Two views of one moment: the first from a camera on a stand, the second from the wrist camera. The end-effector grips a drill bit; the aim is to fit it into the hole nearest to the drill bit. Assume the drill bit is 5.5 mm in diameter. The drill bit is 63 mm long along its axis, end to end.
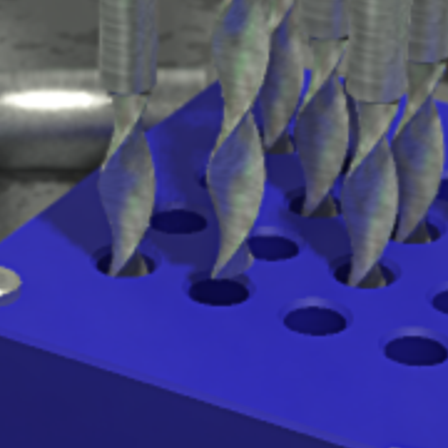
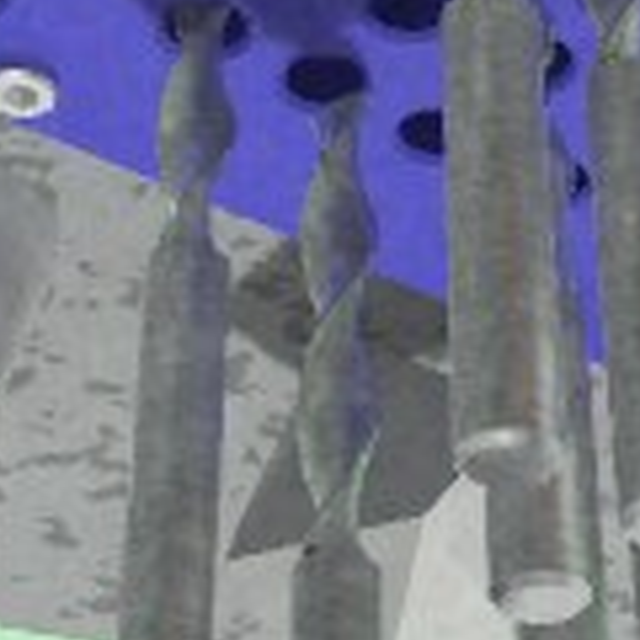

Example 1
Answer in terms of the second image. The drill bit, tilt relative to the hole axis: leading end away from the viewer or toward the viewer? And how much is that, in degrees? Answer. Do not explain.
0.0 degrees
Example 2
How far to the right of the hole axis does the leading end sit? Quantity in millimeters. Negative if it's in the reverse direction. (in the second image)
1
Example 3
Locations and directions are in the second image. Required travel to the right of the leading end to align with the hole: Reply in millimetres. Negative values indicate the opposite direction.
-1
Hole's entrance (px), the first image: (218, 287)
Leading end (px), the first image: (232, 268)
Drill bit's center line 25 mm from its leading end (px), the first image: (240, 29)
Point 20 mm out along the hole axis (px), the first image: (224, 100)
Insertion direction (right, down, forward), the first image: [0.03, 0.87, 0.49]
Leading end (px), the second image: (341, 110)
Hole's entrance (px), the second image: (324, 85)
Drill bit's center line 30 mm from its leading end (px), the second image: (337, 495)
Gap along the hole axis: 2 mm
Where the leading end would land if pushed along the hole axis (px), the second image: (342, 86)
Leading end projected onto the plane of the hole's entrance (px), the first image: (231, 287)
